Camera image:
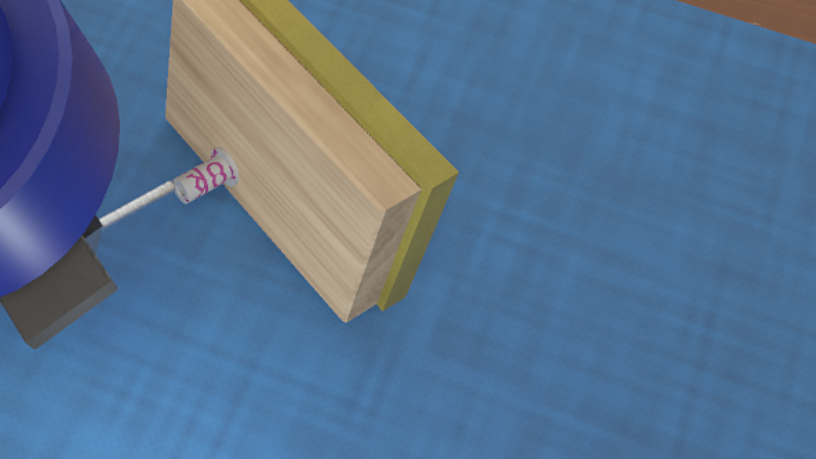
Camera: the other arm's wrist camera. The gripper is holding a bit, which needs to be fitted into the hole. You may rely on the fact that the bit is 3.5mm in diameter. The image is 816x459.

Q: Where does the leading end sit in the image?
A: (172, 185)
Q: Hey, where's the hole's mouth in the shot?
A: (180, 191)
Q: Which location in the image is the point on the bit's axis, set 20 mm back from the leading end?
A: (112, 218)
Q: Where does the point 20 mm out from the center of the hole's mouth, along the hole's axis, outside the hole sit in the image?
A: (120, 224)
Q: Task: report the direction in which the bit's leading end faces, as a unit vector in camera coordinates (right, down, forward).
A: [0.83, -0.48, 0.28]
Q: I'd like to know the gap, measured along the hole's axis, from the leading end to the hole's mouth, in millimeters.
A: 2 mm
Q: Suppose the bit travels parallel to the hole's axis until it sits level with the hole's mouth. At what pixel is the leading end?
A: (178, 182)
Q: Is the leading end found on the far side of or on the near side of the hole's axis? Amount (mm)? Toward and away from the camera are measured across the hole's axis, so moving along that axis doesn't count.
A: Near side, 2 mm
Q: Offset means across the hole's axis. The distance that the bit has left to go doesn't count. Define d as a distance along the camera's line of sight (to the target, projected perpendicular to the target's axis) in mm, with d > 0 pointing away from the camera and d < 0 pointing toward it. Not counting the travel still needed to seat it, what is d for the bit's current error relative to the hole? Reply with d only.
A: -2
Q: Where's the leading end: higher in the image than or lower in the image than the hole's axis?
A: Higher
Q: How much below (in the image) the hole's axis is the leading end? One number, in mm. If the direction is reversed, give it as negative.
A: -2
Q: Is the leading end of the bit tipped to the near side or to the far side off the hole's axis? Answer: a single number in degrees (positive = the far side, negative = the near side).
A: 0
